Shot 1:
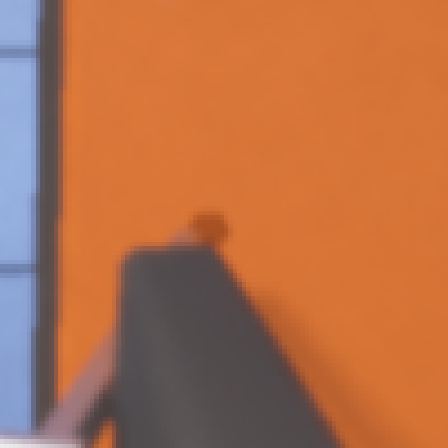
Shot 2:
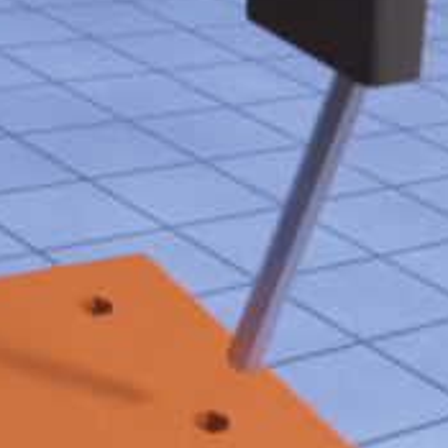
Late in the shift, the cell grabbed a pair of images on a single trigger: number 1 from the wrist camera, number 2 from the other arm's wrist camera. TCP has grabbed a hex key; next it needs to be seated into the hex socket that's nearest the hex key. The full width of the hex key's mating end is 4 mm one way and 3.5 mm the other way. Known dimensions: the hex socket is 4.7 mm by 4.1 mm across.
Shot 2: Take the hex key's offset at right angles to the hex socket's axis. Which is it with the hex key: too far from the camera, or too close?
Too far from the camera, 1 mm.

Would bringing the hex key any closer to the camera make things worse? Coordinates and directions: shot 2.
No

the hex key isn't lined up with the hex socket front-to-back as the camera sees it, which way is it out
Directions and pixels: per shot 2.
back, away from the camera

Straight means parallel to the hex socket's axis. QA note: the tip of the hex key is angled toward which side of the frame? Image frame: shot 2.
Left

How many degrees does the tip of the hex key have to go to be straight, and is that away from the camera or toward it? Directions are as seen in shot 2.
9°, away from the camera

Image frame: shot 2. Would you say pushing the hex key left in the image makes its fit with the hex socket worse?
No

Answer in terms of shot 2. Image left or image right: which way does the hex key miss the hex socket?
Image right
